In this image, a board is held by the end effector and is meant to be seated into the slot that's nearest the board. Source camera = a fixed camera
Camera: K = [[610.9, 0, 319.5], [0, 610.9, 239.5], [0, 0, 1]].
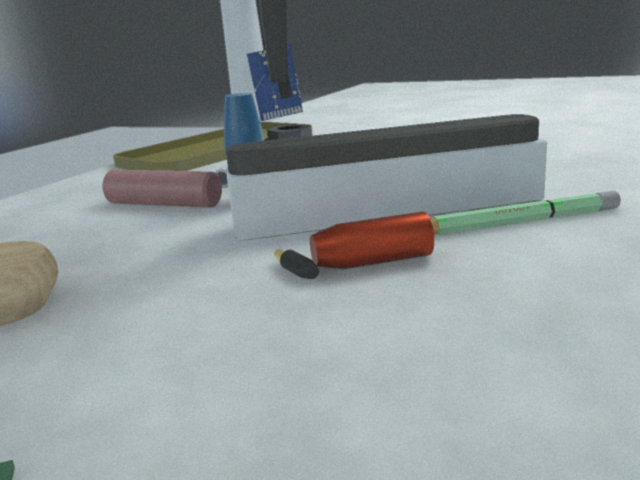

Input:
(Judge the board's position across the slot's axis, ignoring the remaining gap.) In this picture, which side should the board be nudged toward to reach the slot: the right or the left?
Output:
It should be nudged toward the right.

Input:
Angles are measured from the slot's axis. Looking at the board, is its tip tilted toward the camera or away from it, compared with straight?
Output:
away

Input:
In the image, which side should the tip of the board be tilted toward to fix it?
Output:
Left
